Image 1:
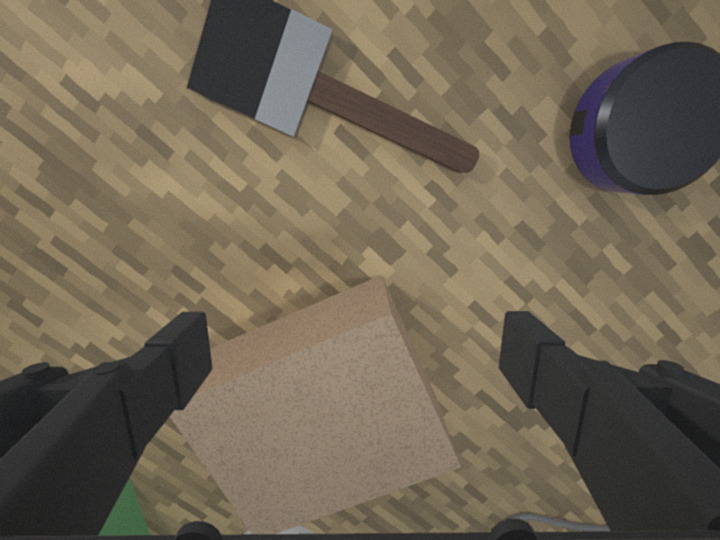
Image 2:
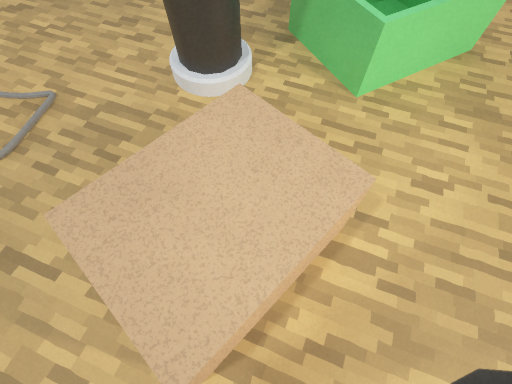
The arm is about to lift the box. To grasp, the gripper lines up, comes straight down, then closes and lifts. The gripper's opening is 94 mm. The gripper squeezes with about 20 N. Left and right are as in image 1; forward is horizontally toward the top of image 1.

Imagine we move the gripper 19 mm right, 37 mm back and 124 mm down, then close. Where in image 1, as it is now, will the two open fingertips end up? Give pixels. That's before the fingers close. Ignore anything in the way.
(314, 305) and (452, 305)

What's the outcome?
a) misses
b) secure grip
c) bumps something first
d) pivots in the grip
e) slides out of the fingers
c

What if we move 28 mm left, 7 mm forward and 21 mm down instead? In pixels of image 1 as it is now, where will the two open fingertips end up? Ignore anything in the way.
(154, 298) and (406, 298)

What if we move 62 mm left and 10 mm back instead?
(23, 370) and (310, 369)
